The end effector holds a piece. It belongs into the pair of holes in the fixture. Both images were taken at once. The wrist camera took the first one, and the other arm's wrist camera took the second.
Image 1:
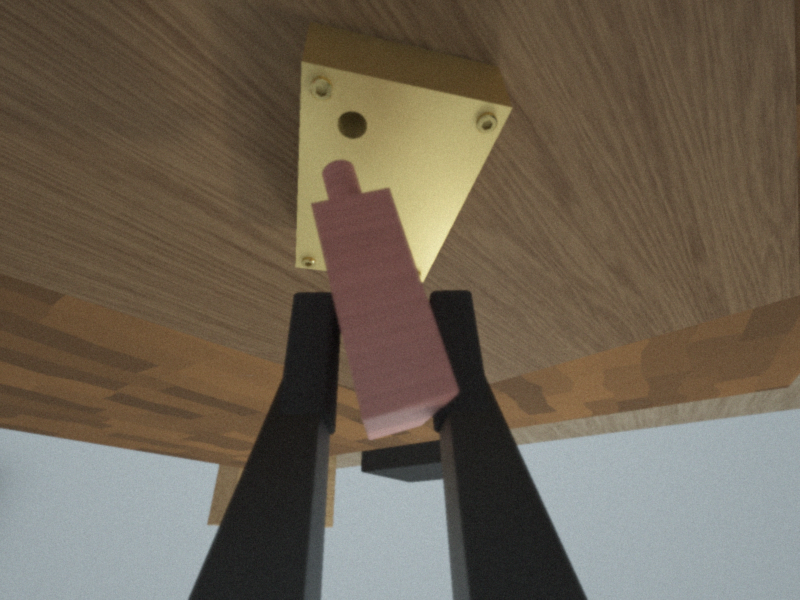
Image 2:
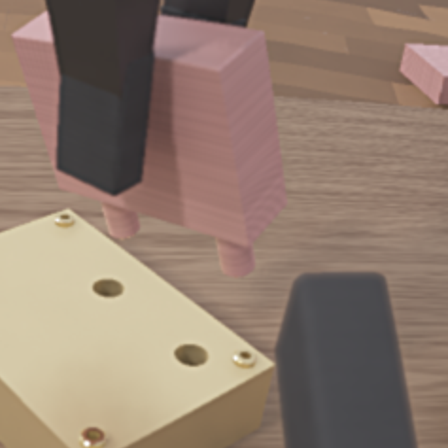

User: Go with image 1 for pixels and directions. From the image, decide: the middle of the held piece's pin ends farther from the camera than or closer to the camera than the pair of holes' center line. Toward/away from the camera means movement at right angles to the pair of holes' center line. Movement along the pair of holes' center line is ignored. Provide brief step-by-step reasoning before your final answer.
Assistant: Image 1: leading end at [343, 213], pair of holes at [345, 171]
Image 2: leading end at [179, 247], pair of holes at [148, 320]
Let g be the gap along the axis, d the offset away from image 1's camera, and s the offset to the right in image 1
s ≈ 0.3 mm
In image 1 it looks 11.0 mm out along the axis: 0.63 g + 0.78 d = 11.0
In image 2 it looks 5.5 mm across the axis (right is positive): -0.75 d - 0.66 s = 5.5
Solving: g = 26.9 mm, d = -7.6 mm
Answer: closer

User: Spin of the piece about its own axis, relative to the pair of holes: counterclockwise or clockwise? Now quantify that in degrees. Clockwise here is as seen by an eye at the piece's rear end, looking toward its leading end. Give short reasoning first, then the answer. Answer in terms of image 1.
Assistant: Across its leading end, its midline runs from [330, 216] to [357, 210]
Matched to the pair of holes, that would run from [330, 214] to [357, 212]
So it's rolled about 12° counterclockwise
Answer: 12 degrees counterclockwise

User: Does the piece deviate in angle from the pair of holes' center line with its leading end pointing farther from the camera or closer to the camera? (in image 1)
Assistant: closer

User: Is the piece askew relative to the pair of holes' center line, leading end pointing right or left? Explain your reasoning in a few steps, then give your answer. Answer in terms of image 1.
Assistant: Leading end at [343, 213]
50 mm back along its center line: [392, 389]
If it were straight, that would be at [333, 387]
The difference has a component of 61.5 px right
At about 4.59 px/mm, that's 61.5 / 4.59 = 13.4 mm
Its rear end leans asin(13.4 / 50) = 16° that way, so its leading end points left
Answer: left
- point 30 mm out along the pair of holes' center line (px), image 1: [340, 240]
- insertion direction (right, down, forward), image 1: [-0.02, -0.85, 0.53]
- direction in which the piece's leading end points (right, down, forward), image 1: [-0.26, -0.89, 0.37]
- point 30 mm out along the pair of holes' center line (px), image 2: [159, 222]
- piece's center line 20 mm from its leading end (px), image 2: [164, 180]
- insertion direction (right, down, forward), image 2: [-0.08, 0.79, 0.61]
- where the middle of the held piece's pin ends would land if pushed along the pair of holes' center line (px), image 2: [168, 335]
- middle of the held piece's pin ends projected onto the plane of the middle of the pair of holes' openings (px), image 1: [347, 151]

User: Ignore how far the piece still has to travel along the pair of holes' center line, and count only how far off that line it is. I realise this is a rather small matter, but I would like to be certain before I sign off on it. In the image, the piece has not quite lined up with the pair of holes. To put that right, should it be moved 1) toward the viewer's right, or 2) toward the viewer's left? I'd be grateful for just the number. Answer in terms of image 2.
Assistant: 2

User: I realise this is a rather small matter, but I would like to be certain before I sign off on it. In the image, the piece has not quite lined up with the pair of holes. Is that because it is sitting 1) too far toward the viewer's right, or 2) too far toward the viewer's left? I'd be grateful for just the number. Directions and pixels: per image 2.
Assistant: 1
